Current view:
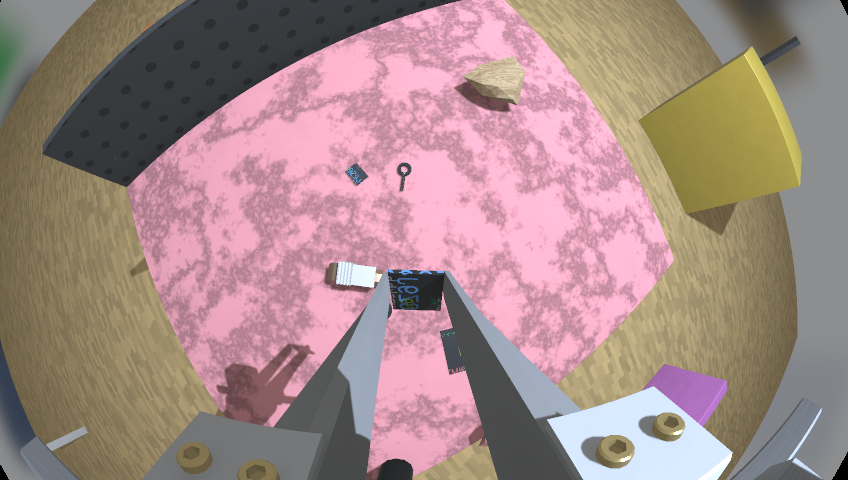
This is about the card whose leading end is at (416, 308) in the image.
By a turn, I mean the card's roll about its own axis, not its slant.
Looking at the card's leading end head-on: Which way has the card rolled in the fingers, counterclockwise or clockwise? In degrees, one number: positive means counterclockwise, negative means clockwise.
5.0

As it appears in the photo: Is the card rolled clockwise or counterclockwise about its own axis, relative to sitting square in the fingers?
Clockwise

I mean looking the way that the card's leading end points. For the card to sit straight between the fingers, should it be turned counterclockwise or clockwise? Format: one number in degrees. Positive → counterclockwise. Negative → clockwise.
5.0
